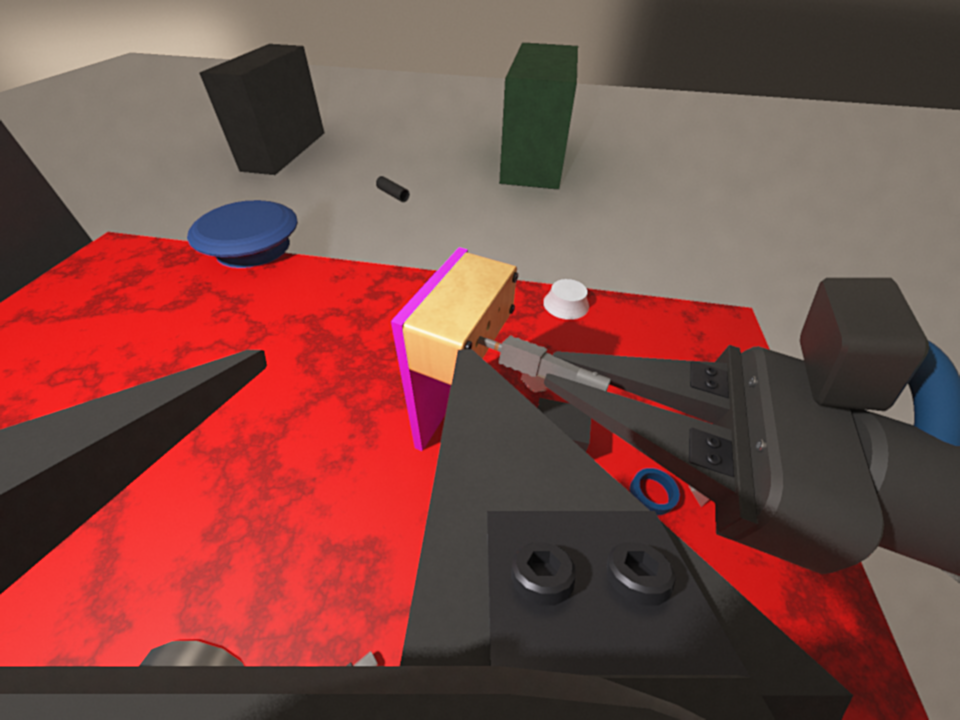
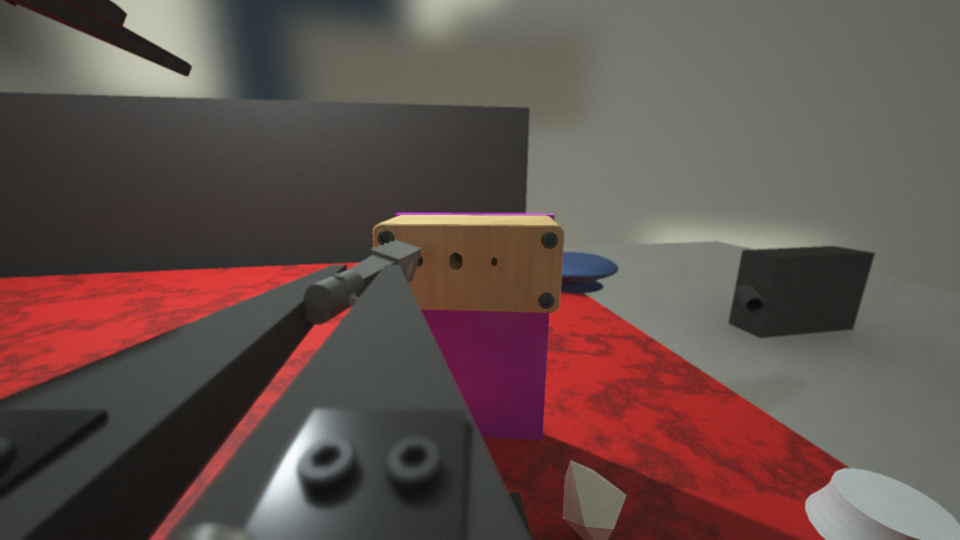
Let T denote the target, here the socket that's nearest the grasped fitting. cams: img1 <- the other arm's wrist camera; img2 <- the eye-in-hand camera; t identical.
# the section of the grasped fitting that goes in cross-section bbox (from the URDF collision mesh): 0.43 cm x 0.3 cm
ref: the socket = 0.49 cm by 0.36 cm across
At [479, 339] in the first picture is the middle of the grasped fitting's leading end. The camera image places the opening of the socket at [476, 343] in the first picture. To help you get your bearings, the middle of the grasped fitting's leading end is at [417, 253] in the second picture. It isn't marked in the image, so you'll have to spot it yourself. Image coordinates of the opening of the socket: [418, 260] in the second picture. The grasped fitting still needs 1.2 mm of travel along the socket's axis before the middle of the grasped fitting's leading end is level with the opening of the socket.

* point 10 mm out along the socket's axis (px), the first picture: [494, 349]
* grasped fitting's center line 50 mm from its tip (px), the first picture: [572, 374]
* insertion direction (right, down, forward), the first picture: [-0.91, -0.32, 0.27]
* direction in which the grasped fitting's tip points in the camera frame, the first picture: [-0.87, -0.34, 0.35]
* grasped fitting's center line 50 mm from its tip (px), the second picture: [355, 285]
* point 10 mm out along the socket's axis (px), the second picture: [411, 266]
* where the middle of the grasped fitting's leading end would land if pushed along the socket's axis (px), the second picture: [418, 253]
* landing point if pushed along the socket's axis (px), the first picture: [477, 339]

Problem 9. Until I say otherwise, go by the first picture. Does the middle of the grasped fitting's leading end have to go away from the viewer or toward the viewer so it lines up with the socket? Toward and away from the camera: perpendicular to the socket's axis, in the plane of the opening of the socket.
away

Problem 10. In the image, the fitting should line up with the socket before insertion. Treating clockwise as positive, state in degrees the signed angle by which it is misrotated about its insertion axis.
+17°

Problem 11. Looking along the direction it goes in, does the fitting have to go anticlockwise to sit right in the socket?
Yes

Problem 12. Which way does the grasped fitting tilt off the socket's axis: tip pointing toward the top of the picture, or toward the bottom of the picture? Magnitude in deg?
up, 2°

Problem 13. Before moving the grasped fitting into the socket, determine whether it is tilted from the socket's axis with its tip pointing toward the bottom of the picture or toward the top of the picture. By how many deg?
up, 2°

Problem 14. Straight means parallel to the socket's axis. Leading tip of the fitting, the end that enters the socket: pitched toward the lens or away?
Away

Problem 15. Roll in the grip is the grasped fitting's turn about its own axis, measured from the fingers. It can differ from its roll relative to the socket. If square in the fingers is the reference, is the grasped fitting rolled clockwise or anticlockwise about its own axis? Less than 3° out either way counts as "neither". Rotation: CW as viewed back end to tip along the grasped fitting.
clockwise
